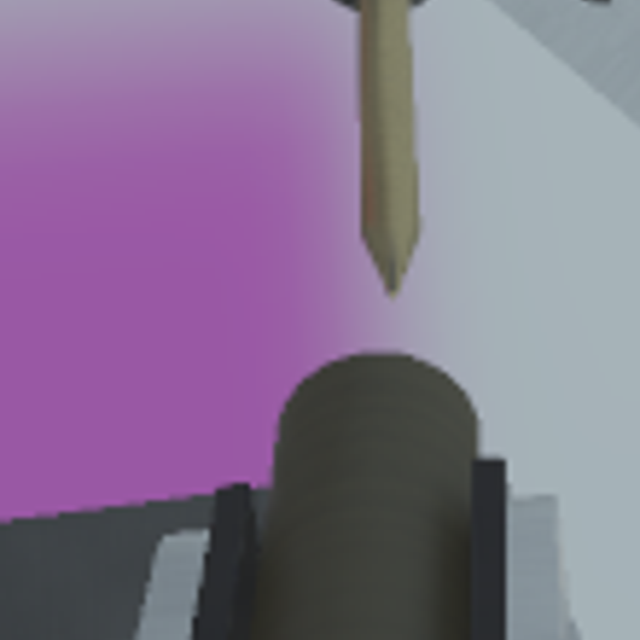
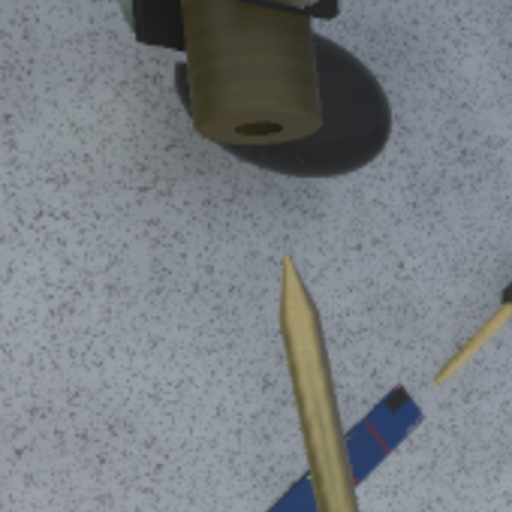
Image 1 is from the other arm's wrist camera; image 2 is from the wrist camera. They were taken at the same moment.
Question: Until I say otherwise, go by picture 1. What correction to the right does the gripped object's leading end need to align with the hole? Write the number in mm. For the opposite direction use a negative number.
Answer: -0.3

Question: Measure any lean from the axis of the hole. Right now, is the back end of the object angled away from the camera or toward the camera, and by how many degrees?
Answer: Toward the camera, 8 degrees

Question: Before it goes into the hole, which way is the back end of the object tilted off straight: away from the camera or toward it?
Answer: The back end is tilted 8° toward the camera.

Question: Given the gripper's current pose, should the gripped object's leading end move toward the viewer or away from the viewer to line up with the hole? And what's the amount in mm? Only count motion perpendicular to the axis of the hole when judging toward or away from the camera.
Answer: Away, 1.5 mm

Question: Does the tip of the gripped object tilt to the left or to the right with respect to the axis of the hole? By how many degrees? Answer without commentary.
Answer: Right, 4°

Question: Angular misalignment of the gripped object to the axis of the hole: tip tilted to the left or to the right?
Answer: Right
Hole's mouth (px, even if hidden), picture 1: (378, 435)
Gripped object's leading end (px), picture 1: (393, 295)
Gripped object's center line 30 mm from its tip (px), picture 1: (384, 38)
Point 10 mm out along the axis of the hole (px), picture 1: (385, 341)
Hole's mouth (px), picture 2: (259, 129)
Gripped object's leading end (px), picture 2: (286, 255)
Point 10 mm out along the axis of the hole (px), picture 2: (268, 224)
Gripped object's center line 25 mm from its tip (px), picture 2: (334, 488)
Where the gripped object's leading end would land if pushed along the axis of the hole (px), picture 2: (273, 129)
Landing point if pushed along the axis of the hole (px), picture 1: (385, 416)

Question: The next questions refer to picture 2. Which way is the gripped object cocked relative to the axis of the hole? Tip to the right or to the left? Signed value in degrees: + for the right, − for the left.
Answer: -6

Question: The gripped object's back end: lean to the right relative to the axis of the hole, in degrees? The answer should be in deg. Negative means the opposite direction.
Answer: 6
